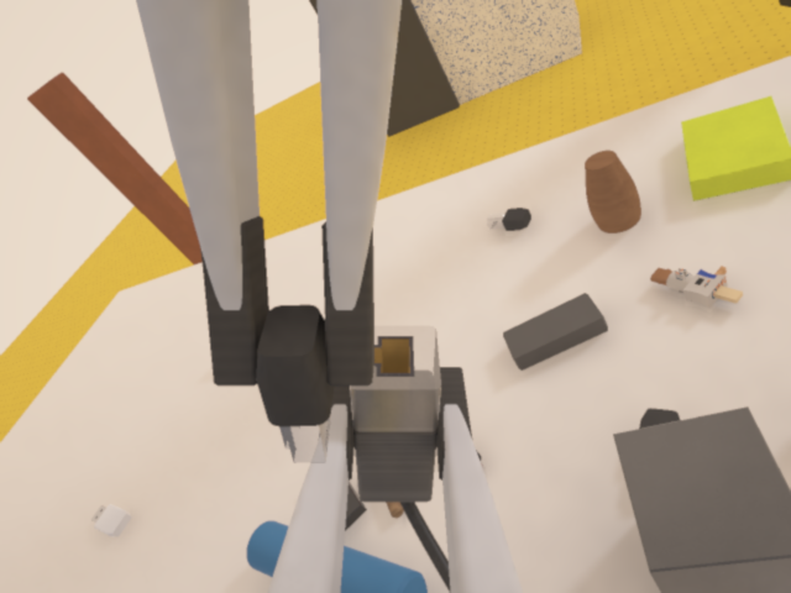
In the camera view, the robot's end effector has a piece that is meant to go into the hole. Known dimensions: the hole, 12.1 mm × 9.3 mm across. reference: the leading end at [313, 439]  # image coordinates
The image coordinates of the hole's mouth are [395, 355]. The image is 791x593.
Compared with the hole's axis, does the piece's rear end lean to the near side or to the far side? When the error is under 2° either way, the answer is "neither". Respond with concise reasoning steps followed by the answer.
If it were straight, the piece would be seen about 37° from end-on
It's seen about 36° from end-on
Its rear end leans 37 - 36 = 1° to the near side, so its leading end points to the far side
Answer: neither

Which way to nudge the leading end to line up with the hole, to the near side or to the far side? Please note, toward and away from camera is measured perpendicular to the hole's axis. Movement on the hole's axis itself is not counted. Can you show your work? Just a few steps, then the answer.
Leading end at [313, 439], hole at [395, 355]
Gap along the axis ≈ 0.3 mm
Pushed straight in, it lands at [313, 440]
Its miss has a component of 77.0 px to the near side
Scale that way ≈ 3.32 px/mm
Offset = 77.0 / 3.32 = 23.2 mm
Answer: far side

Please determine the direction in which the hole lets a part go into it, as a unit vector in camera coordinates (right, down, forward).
[0.00, 0.78, 0.63]

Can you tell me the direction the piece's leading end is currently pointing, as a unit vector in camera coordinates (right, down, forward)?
[0.03, 0.77, 0.64]

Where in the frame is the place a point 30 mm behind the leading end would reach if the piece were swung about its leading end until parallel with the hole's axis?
[296, 335]
